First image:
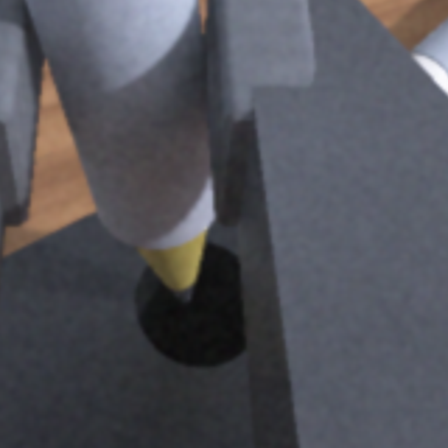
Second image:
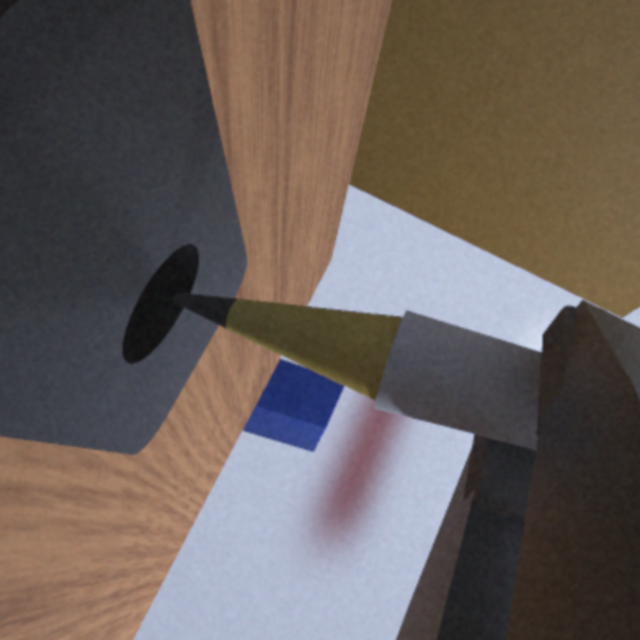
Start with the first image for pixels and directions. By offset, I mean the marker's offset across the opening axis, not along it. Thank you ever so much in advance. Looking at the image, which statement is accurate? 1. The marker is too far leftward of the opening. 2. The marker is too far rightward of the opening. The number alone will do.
1
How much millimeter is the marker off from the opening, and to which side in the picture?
2 mm to the left
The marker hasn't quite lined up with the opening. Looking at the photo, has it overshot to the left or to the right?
It has overshot to the left.
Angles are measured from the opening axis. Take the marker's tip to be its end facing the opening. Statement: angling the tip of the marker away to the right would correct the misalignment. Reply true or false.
false
